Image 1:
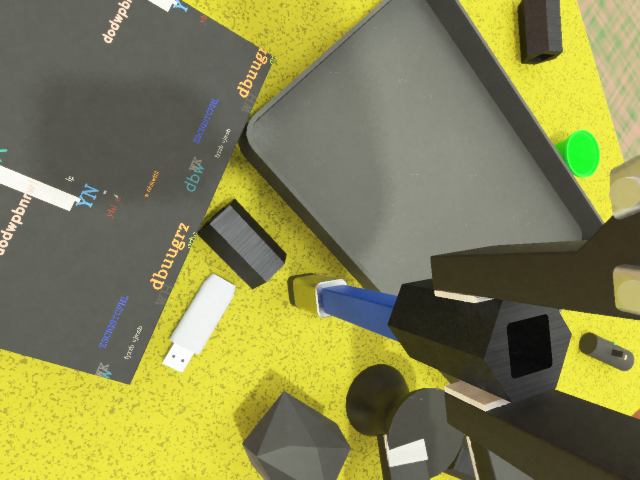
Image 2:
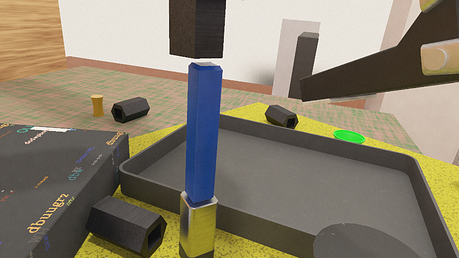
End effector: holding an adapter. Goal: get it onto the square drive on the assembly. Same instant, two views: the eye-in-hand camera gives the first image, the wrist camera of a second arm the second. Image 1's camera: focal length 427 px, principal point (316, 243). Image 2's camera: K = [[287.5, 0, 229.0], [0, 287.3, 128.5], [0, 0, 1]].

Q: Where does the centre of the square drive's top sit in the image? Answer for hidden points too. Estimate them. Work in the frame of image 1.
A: (423, 325)

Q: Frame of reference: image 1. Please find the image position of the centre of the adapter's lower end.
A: (423, 316)

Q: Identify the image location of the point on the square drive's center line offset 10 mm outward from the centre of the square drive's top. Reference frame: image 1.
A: (442, 330)

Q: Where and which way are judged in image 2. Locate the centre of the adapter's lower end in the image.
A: (197, 54)

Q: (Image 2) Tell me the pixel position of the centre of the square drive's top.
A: (205, 63)

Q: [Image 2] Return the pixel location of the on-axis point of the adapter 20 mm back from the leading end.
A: (198, 8)

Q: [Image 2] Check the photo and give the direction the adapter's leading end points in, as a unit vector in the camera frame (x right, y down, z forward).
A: [-0.07, 0.92, 0.39]

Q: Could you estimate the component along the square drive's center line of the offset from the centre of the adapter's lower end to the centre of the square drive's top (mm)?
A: 4 mm

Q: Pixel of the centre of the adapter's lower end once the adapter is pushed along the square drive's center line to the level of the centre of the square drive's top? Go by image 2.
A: (197, 62)

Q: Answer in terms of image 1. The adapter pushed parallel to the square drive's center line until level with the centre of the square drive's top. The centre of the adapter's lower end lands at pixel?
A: (416, 314)

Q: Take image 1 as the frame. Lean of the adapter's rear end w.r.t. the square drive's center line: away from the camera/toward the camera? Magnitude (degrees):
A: toward, 1°

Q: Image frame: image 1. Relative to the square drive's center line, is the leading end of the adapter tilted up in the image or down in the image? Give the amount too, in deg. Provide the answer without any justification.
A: 0°

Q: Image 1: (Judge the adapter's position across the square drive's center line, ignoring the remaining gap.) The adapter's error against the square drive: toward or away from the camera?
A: Toward

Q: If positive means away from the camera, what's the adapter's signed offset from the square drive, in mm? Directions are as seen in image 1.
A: -4 mm
